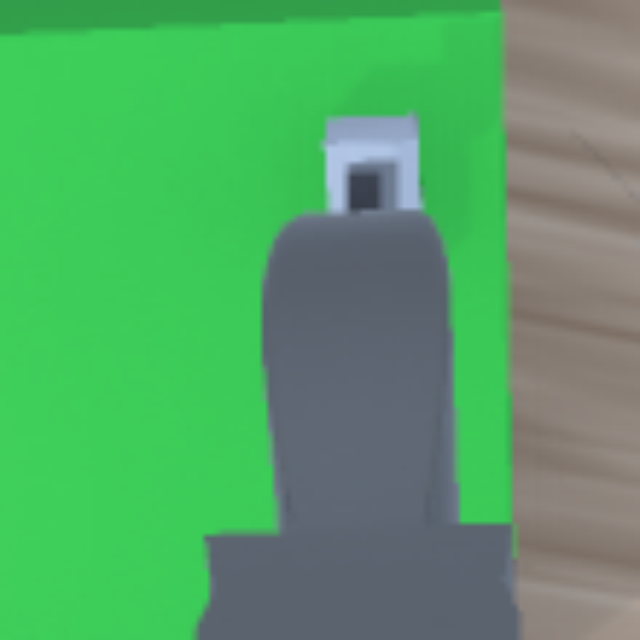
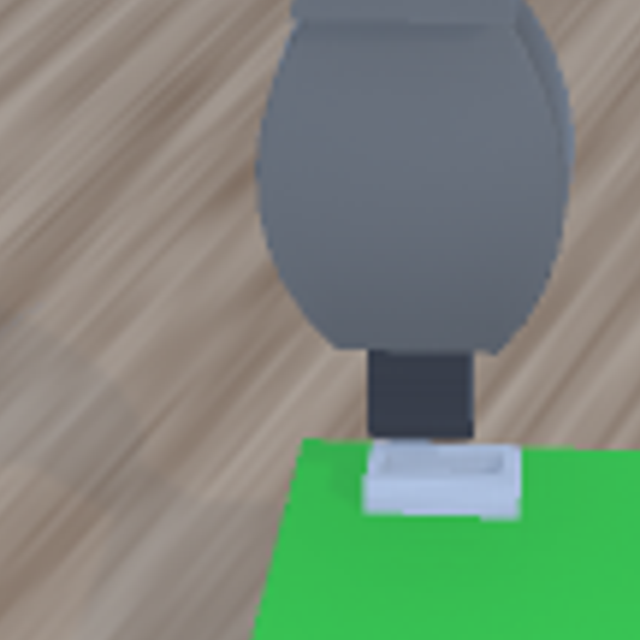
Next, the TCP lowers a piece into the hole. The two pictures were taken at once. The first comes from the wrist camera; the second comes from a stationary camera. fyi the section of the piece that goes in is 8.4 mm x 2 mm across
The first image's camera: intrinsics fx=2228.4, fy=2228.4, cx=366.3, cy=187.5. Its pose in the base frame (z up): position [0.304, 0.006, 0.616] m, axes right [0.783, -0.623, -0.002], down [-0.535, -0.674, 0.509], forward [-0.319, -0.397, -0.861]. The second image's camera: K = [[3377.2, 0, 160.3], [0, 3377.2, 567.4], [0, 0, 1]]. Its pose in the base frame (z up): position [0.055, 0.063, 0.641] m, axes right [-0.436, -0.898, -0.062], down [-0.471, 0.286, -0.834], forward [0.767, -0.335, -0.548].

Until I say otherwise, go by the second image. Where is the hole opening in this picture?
(443,462)
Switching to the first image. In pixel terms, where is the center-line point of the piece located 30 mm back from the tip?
(367,540)
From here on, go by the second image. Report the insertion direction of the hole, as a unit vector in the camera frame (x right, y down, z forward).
[0.06, 0.83, 0.55]
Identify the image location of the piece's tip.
(422,435)
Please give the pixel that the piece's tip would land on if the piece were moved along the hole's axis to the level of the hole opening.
(422,464)
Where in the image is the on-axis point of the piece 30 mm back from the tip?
(414,95)
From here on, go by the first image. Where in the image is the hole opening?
(375,226)
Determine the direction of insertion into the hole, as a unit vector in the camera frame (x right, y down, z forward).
[0.00, -0.51, 0.86]
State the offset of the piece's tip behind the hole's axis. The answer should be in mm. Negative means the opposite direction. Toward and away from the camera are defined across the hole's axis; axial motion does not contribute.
-1.6
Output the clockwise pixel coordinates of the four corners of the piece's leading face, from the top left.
(348,172), (379,170), (385,280), (355,282)
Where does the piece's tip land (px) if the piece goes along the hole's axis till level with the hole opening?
(367,204)
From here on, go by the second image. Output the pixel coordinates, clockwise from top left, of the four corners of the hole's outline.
(387,450), (504,454), (501,474), (382,470)
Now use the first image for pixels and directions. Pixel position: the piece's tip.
(367,227)
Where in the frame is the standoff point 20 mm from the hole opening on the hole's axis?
(376,415)
